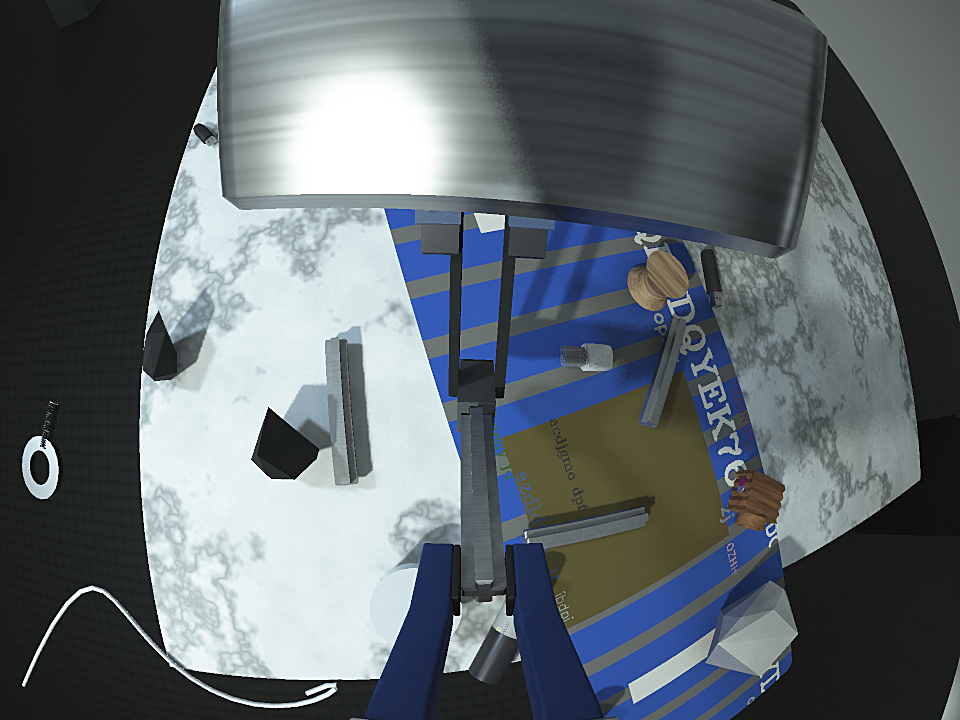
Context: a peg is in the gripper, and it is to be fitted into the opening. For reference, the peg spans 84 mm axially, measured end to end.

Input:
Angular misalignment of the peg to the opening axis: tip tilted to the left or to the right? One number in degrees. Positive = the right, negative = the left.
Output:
-2

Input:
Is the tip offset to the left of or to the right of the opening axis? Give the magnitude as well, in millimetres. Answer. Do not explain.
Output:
0 mm

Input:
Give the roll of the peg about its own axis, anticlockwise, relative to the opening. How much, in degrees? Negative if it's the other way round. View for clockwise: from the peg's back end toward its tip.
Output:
+3

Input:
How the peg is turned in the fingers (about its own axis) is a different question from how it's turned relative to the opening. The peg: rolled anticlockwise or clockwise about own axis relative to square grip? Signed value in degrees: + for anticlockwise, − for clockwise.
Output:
0

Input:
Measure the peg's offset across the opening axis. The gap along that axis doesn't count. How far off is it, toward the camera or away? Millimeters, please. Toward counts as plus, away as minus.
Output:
+4 mm

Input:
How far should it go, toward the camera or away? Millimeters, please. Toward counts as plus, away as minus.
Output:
-4 mm

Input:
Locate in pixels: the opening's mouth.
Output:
[475, 418]

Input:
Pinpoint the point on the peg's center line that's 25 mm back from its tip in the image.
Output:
[477, 457]

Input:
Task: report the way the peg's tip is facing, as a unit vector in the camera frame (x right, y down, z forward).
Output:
[-0.03, -0.50, 0.87]

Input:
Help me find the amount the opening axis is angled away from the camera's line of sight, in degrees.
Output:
38

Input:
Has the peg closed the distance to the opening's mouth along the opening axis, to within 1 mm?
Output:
No

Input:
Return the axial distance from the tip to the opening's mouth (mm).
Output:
5

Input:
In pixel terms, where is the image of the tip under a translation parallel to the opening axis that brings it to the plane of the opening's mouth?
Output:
[476, 411]

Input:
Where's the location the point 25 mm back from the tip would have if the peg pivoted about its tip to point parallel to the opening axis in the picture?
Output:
[475, 457]
